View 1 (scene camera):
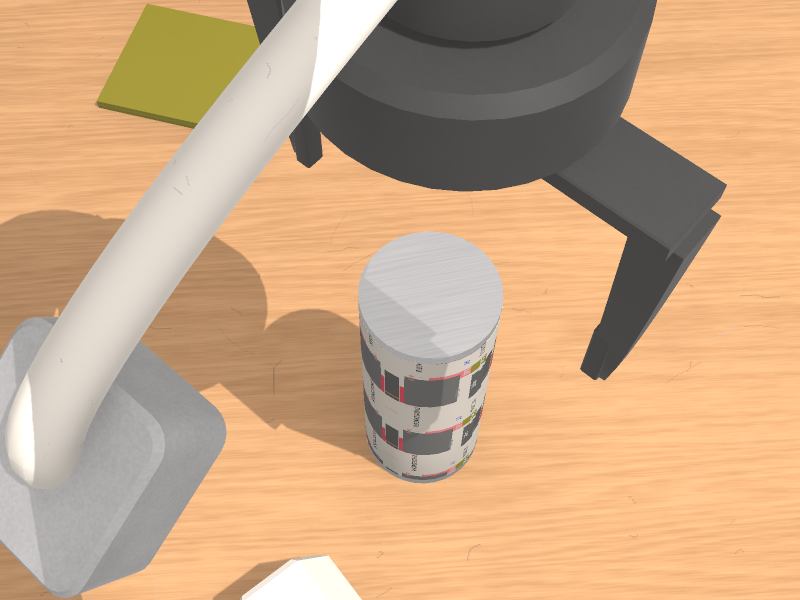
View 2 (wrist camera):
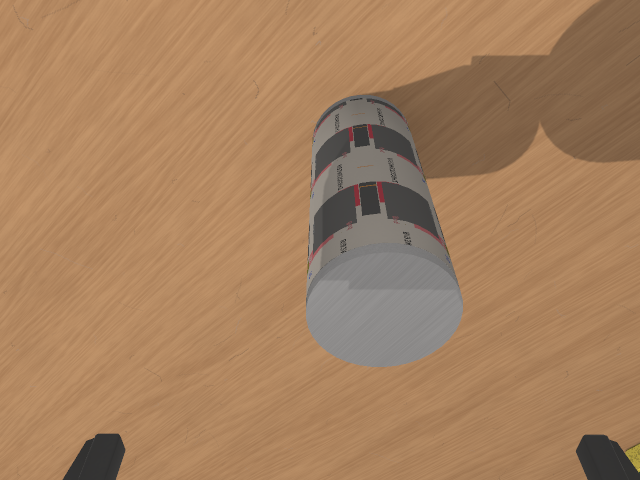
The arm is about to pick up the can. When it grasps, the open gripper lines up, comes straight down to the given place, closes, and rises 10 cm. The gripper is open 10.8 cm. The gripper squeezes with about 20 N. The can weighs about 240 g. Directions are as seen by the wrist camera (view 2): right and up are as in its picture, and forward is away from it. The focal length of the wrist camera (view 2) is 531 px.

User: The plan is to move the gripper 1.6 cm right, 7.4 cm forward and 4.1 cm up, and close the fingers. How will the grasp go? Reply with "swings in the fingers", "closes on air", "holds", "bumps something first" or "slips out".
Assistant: holds

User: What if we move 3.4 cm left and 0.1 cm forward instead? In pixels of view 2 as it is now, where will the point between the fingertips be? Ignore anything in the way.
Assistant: (208, 440)

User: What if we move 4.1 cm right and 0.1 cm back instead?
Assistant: (524, 443)

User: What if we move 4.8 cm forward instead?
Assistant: (341, 386)

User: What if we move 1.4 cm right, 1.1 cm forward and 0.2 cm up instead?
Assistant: (400, 419)

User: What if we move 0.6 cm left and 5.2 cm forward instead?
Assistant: (322, 382)

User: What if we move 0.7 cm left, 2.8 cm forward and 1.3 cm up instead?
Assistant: (319, 361)
